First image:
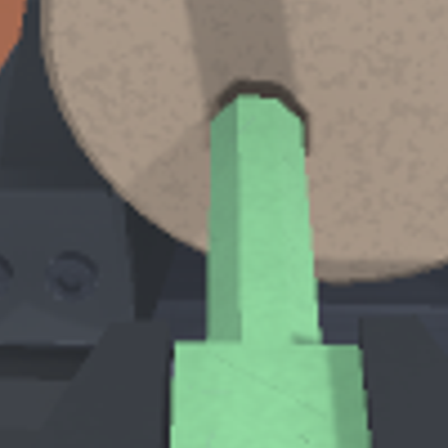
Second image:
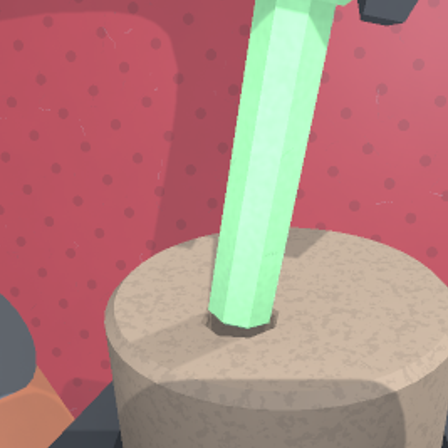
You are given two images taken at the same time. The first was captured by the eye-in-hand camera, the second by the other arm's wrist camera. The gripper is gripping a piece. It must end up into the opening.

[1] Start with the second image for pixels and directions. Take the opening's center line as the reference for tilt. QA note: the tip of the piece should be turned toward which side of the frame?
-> Right
